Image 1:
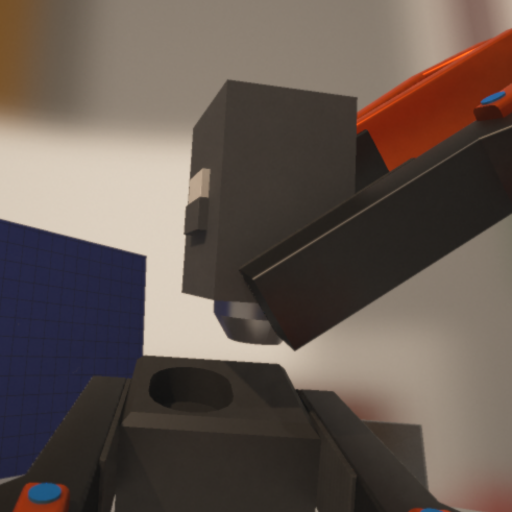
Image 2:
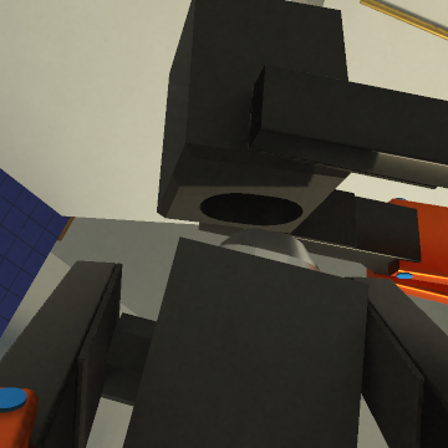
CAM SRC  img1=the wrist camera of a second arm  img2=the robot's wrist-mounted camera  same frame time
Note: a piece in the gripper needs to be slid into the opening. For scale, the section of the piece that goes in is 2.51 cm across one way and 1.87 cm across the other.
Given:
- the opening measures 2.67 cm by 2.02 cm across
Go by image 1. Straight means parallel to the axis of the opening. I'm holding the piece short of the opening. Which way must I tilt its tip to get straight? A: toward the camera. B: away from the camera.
B

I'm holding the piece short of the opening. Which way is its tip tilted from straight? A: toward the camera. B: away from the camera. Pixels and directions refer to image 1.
A

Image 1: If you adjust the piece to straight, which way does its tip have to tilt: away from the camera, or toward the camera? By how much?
Away from the camera, 11.1 degrees

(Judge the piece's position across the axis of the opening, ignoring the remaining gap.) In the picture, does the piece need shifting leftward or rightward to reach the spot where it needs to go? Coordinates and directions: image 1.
It needs shifting leftward.
